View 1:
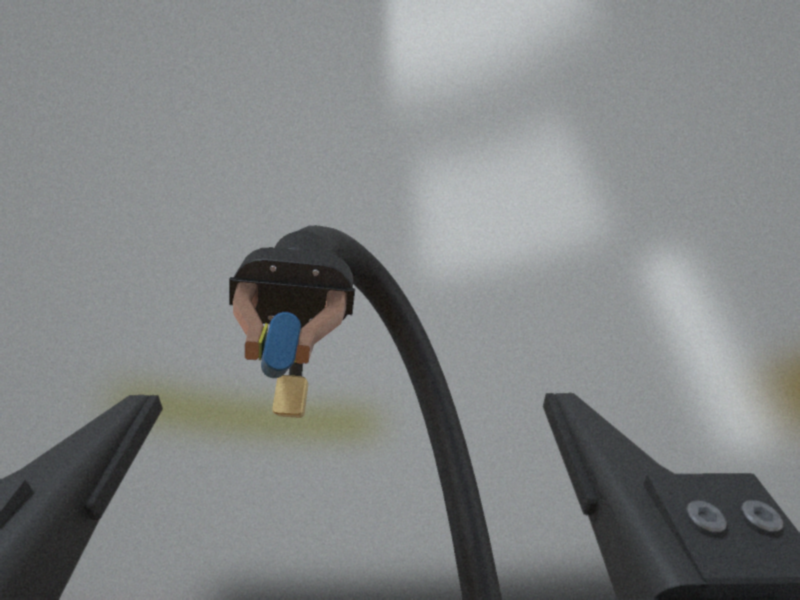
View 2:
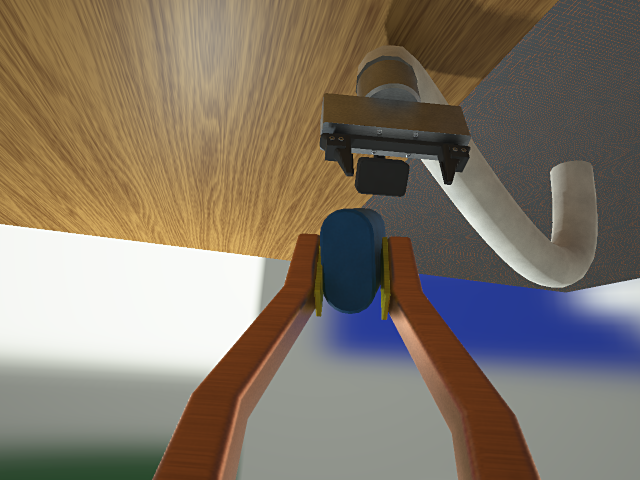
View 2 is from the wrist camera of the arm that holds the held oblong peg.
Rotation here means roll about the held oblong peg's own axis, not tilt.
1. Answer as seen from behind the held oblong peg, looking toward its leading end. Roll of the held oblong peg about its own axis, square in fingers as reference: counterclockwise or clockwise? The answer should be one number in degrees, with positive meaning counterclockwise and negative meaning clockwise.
5
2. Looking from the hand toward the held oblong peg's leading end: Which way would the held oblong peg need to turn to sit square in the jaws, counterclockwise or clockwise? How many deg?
Clockwise, 5°
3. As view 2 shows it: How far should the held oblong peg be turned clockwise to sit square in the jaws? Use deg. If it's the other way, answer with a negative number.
5
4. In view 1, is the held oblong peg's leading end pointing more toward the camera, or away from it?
Toward
